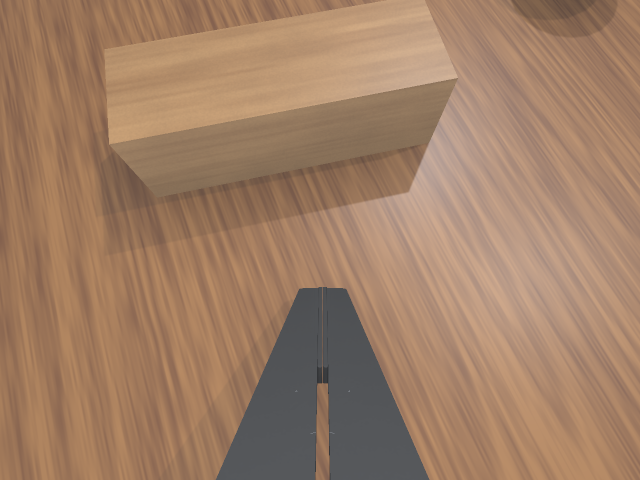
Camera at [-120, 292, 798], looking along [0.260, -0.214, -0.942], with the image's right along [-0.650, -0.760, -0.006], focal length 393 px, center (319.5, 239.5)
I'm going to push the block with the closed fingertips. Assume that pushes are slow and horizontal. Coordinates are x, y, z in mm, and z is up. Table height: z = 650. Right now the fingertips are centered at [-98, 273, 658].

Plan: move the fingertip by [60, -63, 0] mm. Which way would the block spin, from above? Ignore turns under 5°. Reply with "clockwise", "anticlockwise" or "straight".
anticlockwise

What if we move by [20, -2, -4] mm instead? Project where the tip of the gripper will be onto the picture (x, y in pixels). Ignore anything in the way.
[293, 253]
